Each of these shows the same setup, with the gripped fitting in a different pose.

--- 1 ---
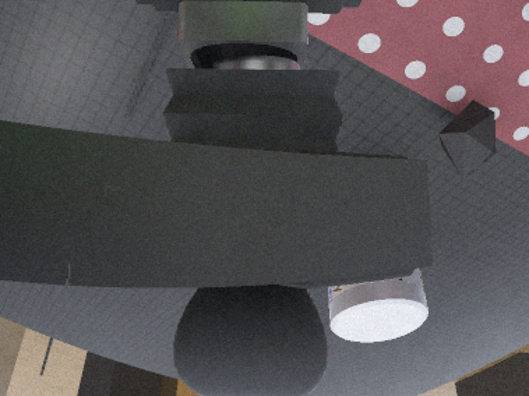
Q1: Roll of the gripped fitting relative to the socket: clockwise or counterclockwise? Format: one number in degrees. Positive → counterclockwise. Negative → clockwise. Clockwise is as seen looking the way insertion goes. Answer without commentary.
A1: 0
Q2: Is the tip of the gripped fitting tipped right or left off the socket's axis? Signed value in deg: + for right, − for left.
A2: 0
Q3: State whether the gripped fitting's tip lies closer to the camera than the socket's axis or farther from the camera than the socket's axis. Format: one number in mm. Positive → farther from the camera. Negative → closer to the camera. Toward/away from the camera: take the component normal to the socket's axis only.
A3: 0
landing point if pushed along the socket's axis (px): x=257, y=70

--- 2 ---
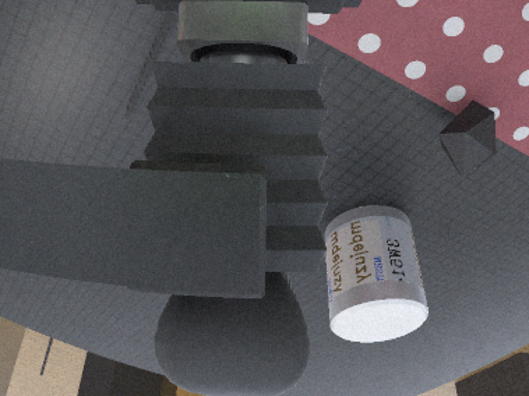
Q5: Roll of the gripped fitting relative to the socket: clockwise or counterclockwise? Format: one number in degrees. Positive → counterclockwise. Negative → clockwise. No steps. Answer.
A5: 0
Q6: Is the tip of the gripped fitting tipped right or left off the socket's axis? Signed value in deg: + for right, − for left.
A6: 0
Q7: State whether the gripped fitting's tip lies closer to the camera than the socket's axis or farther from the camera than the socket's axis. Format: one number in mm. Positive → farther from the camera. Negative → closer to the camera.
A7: 0
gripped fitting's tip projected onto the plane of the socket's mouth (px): x=244, y=69

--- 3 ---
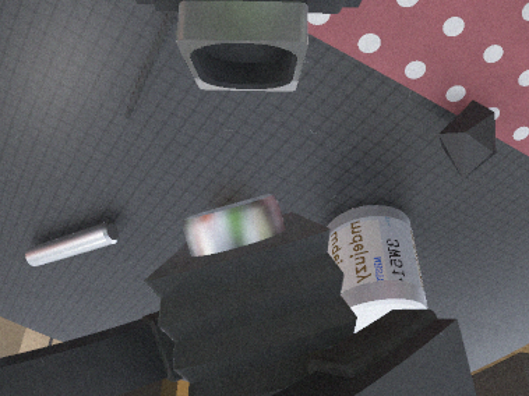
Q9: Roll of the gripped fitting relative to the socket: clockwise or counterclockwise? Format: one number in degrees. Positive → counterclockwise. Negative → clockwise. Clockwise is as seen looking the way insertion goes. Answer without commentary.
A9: -2
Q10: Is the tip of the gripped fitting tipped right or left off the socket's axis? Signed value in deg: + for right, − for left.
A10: -18
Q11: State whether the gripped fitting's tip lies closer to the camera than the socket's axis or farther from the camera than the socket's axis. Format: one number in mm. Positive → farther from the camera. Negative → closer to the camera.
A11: -3
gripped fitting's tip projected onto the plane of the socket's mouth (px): x=233, y=65

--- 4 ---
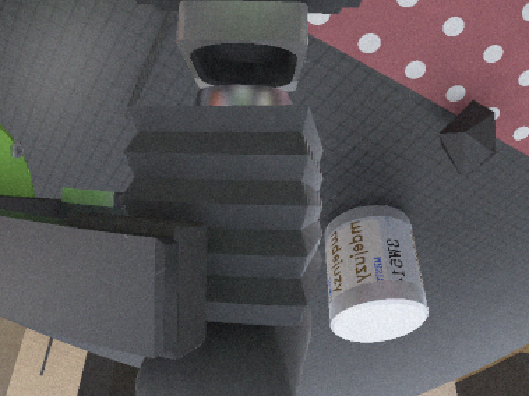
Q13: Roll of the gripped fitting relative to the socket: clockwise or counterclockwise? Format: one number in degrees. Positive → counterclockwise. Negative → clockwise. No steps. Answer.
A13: 9
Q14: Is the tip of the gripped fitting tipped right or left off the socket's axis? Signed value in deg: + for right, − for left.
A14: 0
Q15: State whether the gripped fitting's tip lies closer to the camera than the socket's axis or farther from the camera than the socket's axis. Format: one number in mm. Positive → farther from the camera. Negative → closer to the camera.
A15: -3
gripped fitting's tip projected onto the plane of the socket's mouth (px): x=250, y=65

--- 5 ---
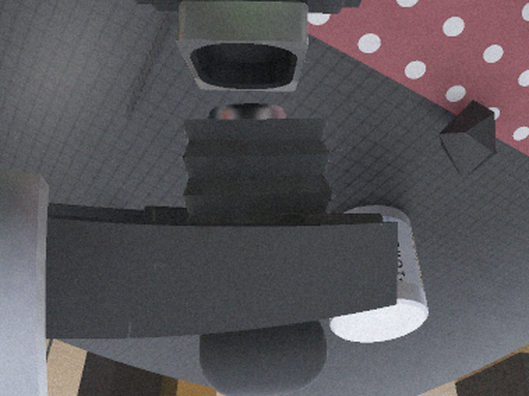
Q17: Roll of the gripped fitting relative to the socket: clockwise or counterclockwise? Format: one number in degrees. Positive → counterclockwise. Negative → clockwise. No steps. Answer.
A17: -6
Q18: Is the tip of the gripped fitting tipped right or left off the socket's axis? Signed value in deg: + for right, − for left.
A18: -3
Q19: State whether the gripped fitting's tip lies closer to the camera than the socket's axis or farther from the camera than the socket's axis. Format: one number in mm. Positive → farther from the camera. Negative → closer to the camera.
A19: 18
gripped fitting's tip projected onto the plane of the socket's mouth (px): x=245, y=89

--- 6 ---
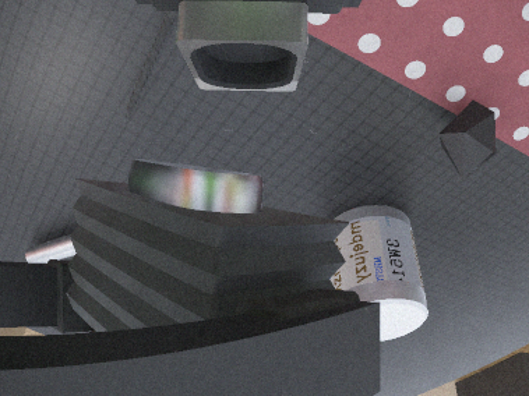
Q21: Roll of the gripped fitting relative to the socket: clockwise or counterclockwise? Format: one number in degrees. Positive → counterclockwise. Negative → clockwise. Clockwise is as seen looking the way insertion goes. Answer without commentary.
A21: -42
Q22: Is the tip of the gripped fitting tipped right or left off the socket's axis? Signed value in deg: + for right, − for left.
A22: 4
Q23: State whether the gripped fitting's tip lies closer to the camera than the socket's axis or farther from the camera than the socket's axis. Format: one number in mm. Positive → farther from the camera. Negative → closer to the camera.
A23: -4
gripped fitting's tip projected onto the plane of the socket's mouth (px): x=198, y=63
